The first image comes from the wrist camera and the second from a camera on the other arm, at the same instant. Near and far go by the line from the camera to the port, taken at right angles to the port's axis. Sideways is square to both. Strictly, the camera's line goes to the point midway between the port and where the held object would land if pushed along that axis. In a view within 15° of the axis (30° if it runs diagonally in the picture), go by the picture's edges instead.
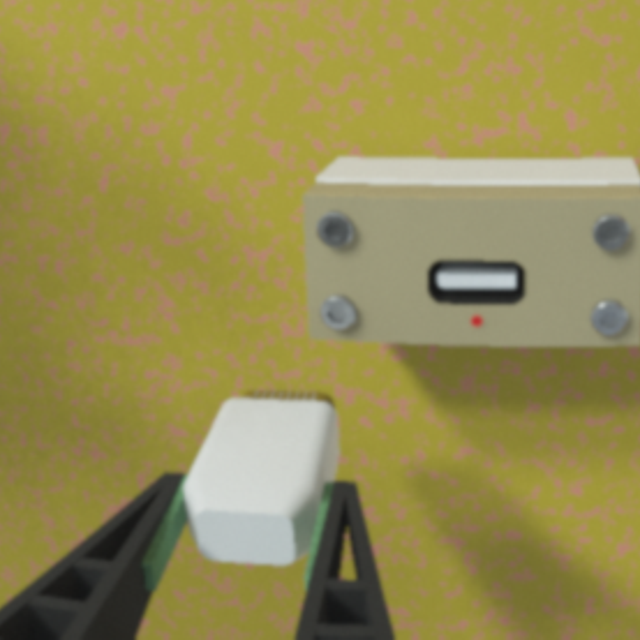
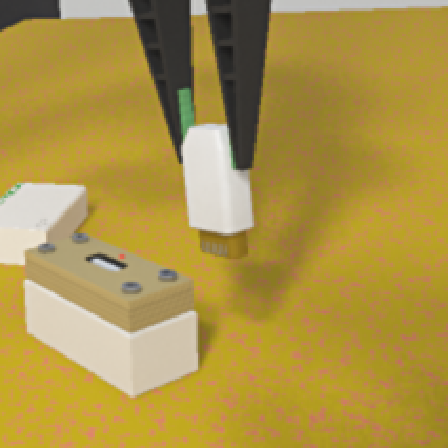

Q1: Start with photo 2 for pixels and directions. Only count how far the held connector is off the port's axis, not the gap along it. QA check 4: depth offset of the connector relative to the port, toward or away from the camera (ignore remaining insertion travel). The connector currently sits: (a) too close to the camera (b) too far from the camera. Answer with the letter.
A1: a
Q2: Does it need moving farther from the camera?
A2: Yes.
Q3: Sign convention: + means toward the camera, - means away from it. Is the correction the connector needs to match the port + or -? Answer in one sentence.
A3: The correction is -.
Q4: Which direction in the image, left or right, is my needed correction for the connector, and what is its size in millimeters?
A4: Left, 37.5 mm
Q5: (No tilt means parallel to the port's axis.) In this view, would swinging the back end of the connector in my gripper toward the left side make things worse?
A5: Yes
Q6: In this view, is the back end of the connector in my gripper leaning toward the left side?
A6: Yes
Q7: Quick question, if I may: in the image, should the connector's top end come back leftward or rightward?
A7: It should come back 4.1° rightward.
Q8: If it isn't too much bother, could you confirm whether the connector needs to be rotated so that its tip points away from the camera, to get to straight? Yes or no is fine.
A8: Yes
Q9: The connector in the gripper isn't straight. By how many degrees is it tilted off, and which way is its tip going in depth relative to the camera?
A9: 5.0°, tip toward the camera
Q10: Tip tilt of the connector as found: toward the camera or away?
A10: As found, the tip is tilted 5.0° toward the camera.
